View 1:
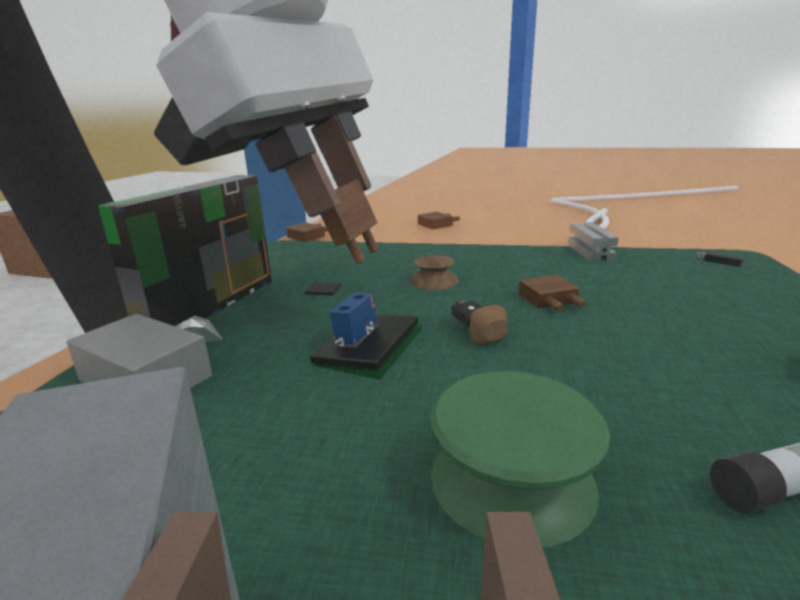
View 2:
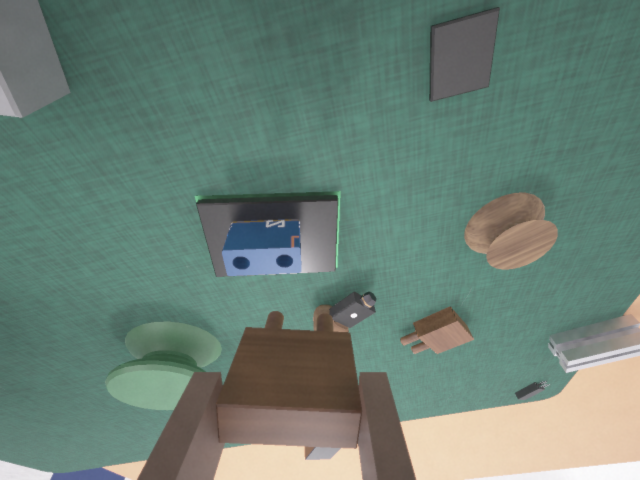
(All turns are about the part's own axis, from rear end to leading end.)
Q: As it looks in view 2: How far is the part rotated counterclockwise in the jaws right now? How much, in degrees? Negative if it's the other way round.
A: -3.5
